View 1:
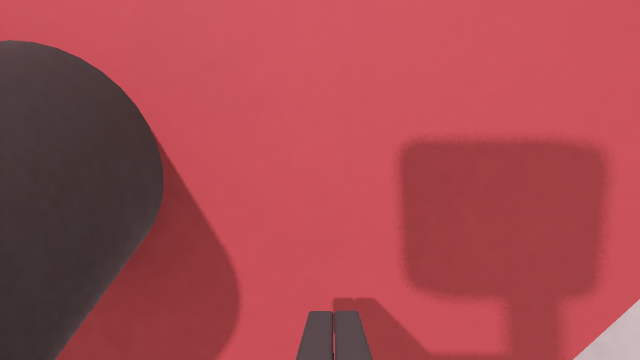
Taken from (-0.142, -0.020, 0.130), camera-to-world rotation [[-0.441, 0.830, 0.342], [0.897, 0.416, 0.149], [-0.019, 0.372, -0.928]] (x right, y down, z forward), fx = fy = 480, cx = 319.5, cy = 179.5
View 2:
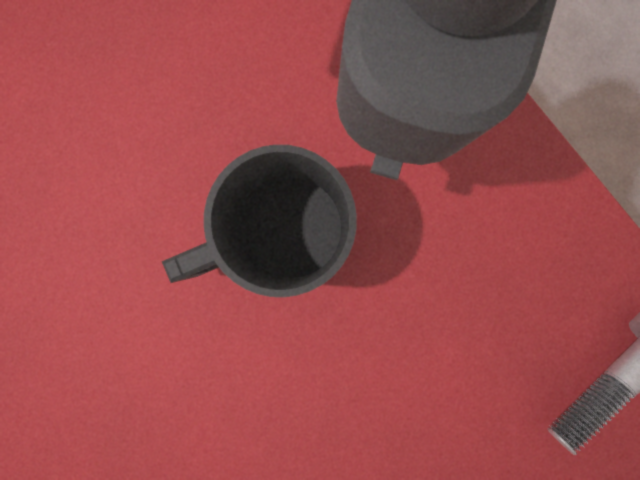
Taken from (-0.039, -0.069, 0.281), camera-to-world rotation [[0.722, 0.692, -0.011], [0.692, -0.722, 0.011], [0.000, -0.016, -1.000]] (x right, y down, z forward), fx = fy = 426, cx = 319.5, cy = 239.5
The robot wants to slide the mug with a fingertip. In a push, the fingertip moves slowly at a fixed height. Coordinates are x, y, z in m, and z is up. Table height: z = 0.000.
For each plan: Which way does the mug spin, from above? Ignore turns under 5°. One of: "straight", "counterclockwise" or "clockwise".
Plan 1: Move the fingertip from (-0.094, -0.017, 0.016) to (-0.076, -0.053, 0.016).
straight
